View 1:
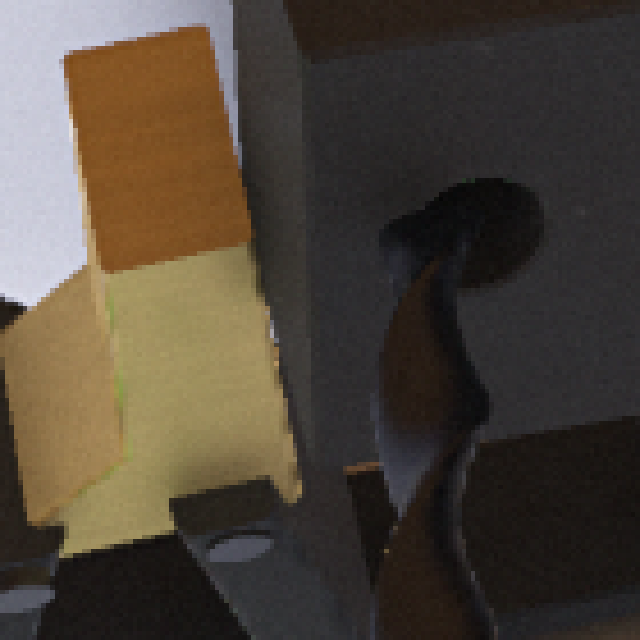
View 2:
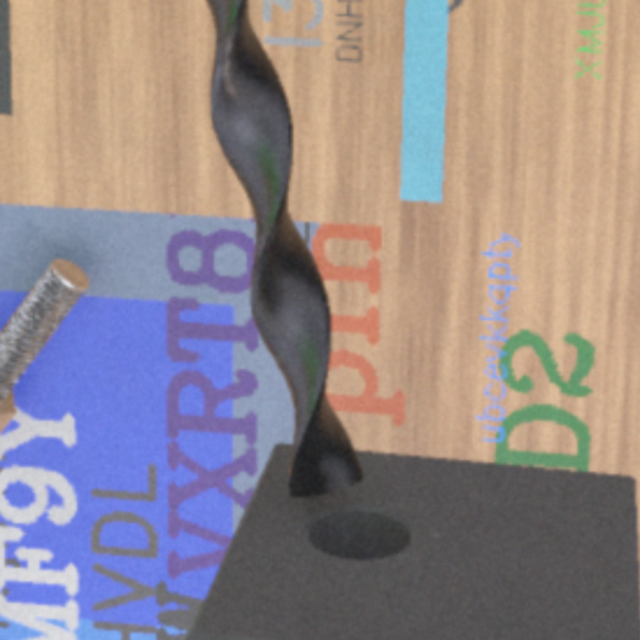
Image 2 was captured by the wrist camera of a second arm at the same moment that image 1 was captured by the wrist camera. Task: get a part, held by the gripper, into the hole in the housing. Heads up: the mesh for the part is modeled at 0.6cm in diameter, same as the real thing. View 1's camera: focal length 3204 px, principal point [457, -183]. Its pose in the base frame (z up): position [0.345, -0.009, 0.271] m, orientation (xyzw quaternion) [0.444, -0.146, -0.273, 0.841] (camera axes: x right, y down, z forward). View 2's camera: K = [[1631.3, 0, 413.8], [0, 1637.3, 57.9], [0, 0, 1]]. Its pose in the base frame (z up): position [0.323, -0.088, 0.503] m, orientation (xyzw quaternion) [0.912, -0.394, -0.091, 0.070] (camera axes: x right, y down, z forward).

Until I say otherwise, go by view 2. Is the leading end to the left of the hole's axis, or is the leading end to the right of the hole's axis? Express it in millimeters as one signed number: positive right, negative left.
-3
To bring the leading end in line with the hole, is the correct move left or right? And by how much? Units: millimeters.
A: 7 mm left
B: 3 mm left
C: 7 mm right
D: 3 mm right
D
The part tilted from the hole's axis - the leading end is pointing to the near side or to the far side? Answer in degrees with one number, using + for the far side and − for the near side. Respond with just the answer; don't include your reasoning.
-2
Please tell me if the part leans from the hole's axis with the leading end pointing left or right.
Right
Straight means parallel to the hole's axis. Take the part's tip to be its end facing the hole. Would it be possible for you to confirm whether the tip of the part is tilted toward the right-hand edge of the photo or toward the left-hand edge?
It is tilted toward the right-hand edge.
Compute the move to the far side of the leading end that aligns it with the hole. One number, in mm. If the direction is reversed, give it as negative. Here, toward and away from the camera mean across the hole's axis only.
-3
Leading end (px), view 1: [431, 227]
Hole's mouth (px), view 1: [477, 237]
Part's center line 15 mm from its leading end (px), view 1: [432, 426]
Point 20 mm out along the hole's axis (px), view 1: [576, 498]
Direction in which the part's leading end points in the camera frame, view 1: [-0.01, -0.55, 0.83]
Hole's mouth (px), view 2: [359, 531]
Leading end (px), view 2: [327, 486]
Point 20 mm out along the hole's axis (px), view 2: [370, 282]
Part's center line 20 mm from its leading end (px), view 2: [277, 242]
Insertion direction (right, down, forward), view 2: [-0.05, 0.98, 0.21]
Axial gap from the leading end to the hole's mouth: 2 mm
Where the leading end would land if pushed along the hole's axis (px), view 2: [326, 509]
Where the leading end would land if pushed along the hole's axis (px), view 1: [422, 204]
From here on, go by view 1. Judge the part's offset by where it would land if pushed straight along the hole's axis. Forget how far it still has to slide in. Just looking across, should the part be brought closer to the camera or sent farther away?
farther away
